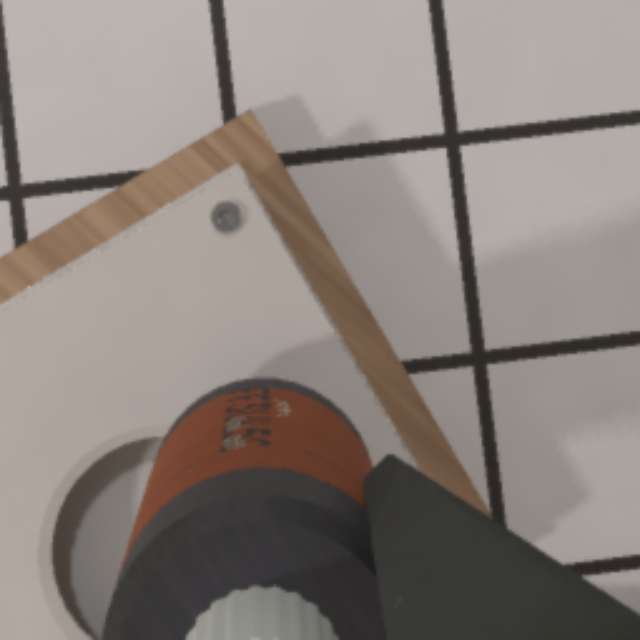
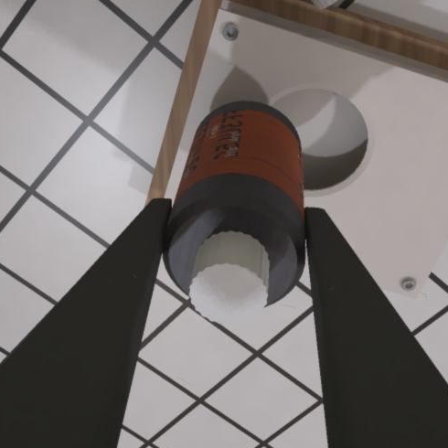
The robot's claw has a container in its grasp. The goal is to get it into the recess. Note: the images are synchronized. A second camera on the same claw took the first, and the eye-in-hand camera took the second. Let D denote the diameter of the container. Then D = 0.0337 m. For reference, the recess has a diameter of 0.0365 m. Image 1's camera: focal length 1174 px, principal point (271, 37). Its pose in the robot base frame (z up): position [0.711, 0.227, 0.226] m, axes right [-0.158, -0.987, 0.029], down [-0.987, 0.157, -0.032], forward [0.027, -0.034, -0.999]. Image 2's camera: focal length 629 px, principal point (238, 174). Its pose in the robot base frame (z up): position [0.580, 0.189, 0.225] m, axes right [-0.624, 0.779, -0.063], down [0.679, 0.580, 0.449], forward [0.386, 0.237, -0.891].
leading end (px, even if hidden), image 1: (263, 487)
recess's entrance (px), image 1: (165, 553)
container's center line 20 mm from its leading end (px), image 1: (262, 535)
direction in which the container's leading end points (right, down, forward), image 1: [-0.01, 0.06, 1.00]
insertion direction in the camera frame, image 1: [-0.03, 0.03, 1.00]
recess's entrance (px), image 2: (311, 142)
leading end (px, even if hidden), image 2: (247, 148)
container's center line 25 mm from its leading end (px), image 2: (241, 189)
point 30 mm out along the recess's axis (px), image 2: (316, 185)
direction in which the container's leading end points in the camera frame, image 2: [0.07, -0.48, 0.87]
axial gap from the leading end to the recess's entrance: 11 mm
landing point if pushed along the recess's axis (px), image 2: (248, 135)
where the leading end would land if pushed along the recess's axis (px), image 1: (261, 464)

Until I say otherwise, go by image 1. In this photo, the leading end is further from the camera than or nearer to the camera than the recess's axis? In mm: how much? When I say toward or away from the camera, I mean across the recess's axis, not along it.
15 mm nearer

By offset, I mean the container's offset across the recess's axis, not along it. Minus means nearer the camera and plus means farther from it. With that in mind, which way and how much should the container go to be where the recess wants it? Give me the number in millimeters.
+15 mm

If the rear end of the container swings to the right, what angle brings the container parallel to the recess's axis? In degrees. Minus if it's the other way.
1.4

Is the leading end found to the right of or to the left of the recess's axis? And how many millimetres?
15 mm right

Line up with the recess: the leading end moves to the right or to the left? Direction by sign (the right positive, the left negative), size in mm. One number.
-15

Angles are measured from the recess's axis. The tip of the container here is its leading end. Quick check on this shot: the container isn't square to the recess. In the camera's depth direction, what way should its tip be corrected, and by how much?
Toward the camera, 1.7°
